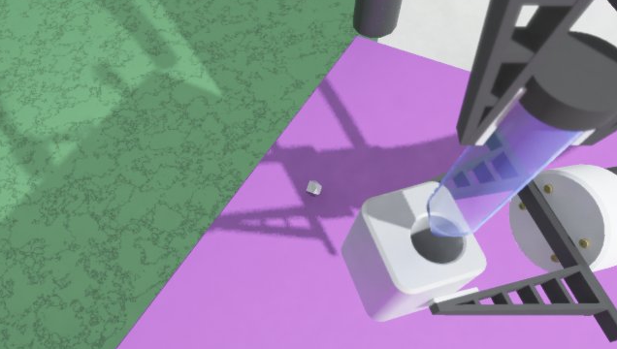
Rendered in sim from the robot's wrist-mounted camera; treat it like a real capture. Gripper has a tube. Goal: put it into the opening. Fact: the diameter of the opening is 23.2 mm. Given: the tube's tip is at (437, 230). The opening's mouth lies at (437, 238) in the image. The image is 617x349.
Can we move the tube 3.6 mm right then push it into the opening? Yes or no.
Yes. It's already straight, so go ahead.
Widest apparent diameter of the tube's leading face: 13 px
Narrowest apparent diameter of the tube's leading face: 11 px
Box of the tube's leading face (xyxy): [430, 224, 443, 235]
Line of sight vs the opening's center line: 30 degrees
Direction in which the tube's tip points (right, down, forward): [0.02, 0.46, 0.89]
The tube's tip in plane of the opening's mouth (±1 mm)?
No
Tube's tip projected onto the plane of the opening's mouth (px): (429, 238)
